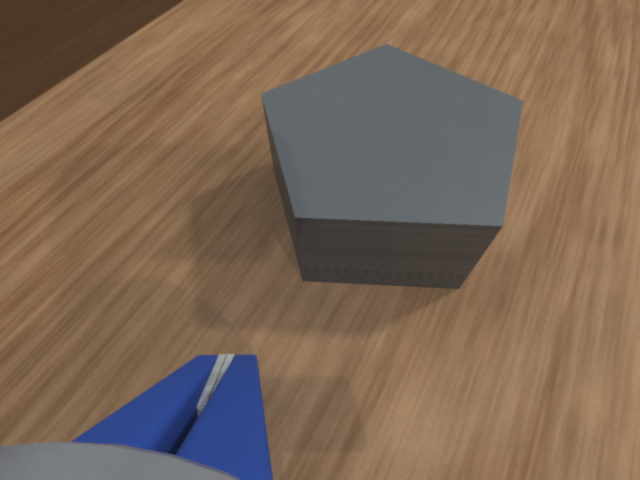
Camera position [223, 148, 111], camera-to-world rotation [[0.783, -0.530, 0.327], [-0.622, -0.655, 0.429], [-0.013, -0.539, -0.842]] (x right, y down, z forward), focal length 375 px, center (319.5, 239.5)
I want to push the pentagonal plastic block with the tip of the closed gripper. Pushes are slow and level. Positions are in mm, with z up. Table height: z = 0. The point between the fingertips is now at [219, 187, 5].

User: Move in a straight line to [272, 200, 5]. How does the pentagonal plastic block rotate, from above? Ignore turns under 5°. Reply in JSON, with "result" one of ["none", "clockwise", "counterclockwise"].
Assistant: {"result": "none"}

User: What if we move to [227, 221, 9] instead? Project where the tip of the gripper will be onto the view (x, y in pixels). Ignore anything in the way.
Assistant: [189, 256]
